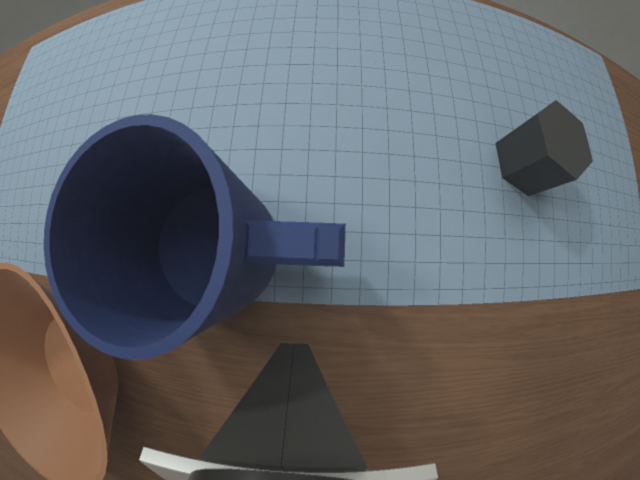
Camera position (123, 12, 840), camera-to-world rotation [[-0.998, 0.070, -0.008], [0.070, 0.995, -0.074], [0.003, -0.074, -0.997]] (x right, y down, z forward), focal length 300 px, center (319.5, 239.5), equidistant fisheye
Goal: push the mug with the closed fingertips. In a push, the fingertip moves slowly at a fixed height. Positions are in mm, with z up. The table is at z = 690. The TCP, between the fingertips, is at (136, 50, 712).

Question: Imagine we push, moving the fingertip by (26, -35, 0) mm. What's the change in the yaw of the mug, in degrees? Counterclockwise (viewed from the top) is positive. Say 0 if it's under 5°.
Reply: 0

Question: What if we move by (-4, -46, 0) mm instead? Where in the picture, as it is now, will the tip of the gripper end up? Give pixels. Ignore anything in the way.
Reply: (295, 243)

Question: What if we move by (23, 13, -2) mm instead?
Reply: (248, 375)

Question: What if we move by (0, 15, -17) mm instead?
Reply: (300, 368)

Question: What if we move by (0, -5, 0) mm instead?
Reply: (294, 338)

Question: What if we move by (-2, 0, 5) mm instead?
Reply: (299, 352)

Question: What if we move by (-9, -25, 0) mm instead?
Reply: (310, 292)

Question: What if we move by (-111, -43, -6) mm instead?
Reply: (506, 236)
